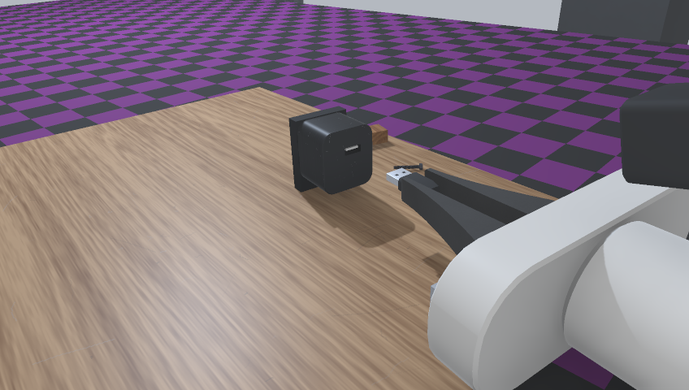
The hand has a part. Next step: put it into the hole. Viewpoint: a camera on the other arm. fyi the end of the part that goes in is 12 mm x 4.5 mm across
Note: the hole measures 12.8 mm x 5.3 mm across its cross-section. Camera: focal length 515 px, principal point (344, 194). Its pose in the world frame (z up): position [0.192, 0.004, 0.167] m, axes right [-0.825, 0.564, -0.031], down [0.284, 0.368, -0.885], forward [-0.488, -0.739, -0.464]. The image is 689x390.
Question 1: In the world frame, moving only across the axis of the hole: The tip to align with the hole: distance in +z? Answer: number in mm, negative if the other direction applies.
0.8

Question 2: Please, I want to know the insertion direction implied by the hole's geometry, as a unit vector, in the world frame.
[0.00, -1.00, 0.00]

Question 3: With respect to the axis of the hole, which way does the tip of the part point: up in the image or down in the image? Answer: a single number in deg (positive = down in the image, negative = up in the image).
0.0

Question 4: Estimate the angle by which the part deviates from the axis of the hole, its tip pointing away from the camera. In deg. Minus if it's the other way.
0.0

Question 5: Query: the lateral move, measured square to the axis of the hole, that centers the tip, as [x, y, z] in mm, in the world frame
[-0.8, 0.0, 0.8]

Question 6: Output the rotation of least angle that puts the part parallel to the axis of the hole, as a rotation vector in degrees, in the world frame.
[0, 0, 0]

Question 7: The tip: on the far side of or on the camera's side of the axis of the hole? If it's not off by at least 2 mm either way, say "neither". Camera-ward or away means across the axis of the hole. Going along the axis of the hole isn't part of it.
neither
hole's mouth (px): (352, 149)
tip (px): (394, 173)
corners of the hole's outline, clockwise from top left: (344, 148), (360, 143), (360, 151), (344, 156)
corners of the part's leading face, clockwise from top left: (386, 173), (401, 167), (401, 174), (386, 180)
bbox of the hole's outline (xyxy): [344, 143, 360, 156]
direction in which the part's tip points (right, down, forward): [-0.56, -0.37, 0.74]
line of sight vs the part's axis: 45.9°
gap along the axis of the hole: 43.5 mm
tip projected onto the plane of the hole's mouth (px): (351, 151)
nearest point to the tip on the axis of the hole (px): (395, 172)
